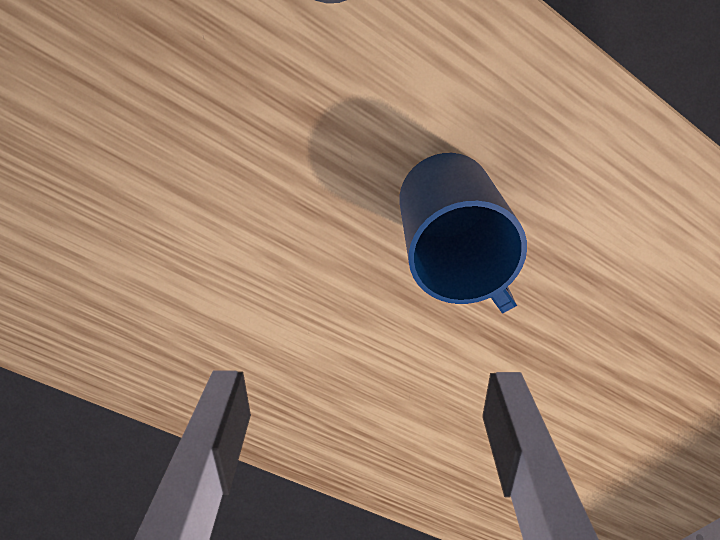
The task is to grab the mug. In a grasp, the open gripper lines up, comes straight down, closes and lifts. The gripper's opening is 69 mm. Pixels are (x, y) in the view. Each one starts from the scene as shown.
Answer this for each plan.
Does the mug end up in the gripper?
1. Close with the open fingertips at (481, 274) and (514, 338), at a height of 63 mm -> No.
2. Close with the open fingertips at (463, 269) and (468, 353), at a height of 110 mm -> No.
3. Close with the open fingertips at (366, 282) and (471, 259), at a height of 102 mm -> No.
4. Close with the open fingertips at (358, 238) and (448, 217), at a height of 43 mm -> Yes.
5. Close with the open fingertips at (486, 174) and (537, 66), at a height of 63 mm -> No.
